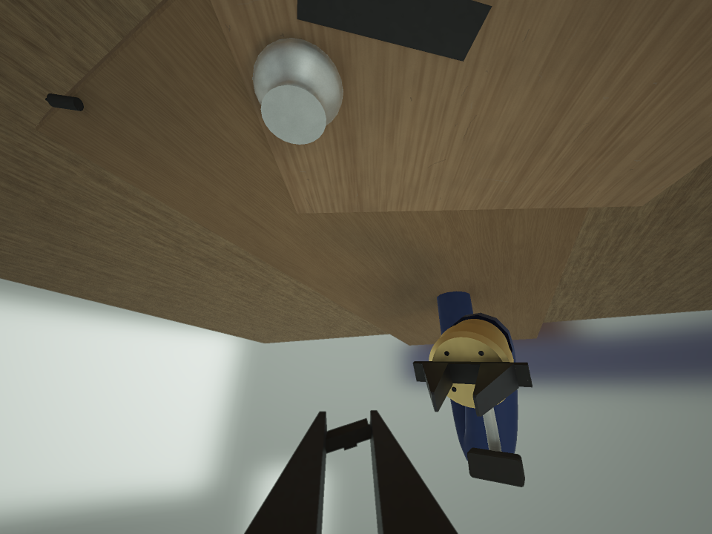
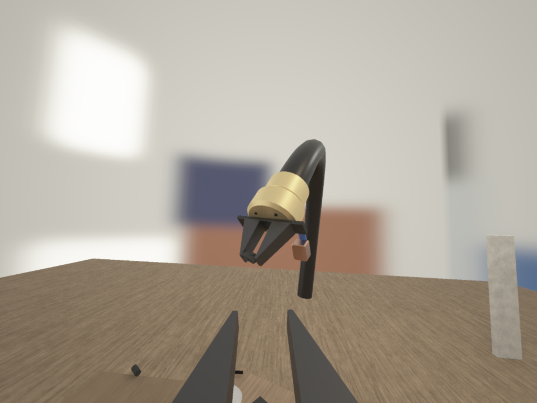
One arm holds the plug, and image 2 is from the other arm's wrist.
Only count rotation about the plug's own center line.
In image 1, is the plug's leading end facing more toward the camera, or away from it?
away
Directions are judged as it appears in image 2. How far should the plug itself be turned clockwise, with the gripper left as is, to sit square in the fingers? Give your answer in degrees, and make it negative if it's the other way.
-16
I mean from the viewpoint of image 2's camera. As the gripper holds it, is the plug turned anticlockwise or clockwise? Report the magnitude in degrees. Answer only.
clockwise, 16°
